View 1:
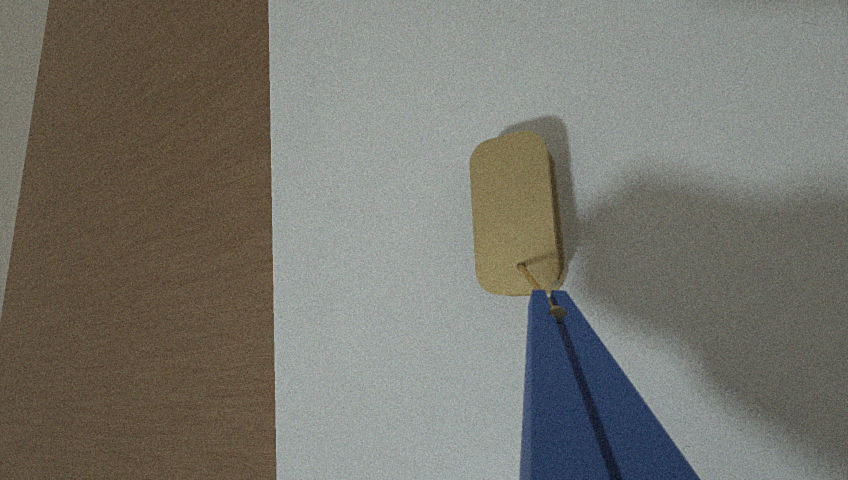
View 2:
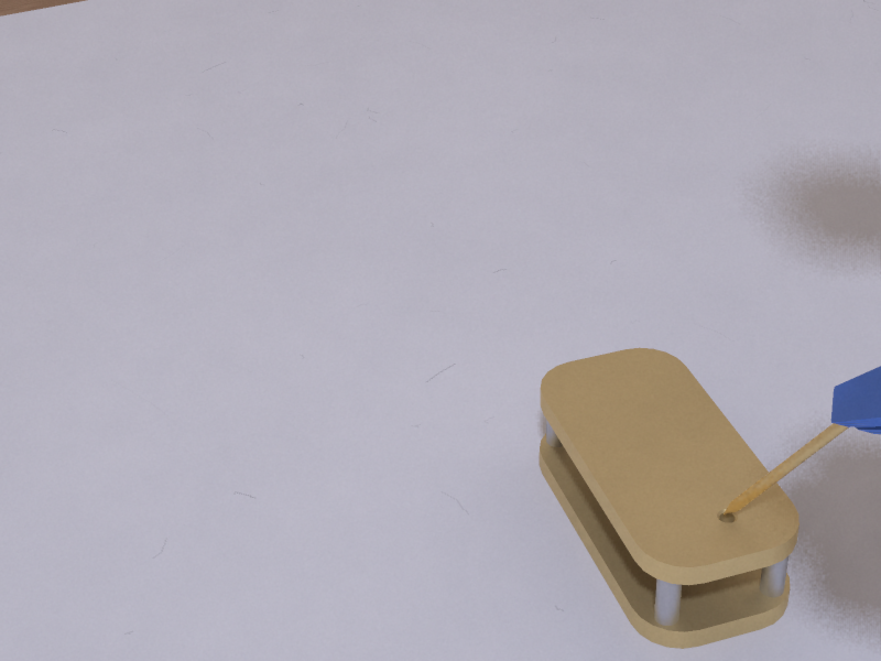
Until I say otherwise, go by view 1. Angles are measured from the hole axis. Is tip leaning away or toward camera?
away
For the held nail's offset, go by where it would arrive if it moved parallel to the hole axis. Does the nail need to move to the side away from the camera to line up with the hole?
No
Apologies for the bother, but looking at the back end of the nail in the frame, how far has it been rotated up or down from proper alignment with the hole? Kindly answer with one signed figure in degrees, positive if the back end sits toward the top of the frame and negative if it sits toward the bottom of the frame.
-11°
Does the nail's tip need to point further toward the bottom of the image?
Yes
